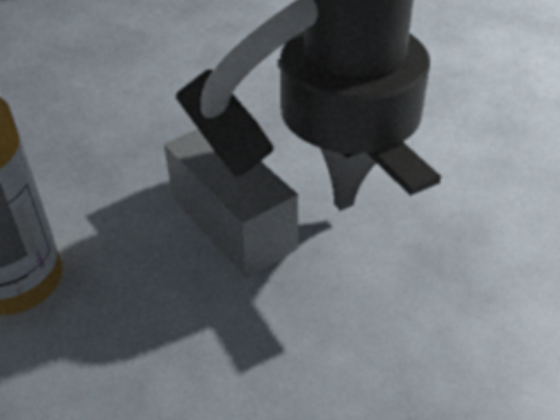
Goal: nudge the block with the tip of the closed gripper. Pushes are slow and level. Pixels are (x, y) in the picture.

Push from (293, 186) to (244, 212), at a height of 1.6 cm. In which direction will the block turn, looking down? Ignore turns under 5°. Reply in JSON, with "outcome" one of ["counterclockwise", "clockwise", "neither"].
{"outcome": "clockwise"}
